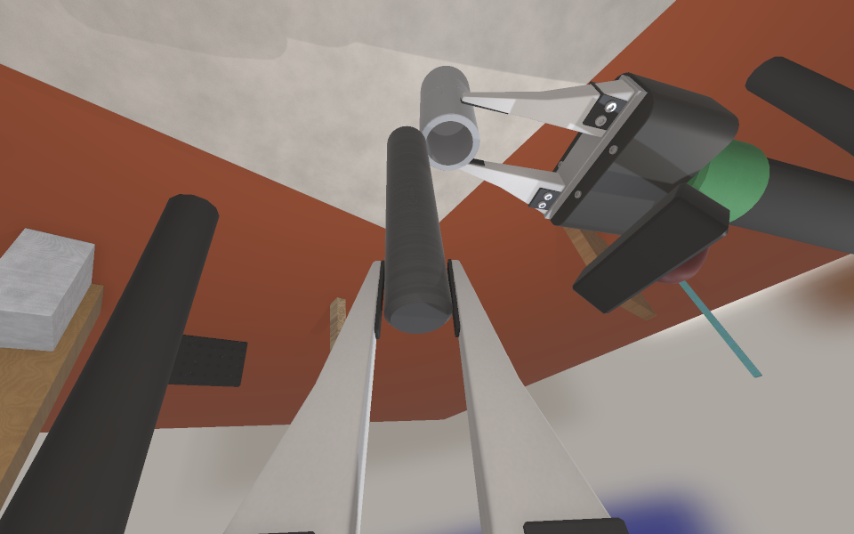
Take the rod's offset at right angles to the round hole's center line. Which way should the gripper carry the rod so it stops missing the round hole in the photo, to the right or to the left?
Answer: It should carry it to the right.
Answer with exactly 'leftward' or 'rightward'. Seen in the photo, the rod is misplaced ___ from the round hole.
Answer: leftward
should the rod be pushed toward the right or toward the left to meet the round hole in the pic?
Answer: toward the right
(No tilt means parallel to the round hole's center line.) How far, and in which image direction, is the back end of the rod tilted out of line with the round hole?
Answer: 4° to the right
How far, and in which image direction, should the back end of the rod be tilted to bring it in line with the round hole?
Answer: 4° to the left
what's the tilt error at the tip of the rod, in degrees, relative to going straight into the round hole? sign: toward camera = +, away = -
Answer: -3°
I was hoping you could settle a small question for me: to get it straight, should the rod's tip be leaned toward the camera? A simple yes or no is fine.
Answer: Yes
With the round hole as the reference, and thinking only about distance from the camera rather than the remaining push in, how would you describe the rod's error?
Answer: Closer to the camera than the target
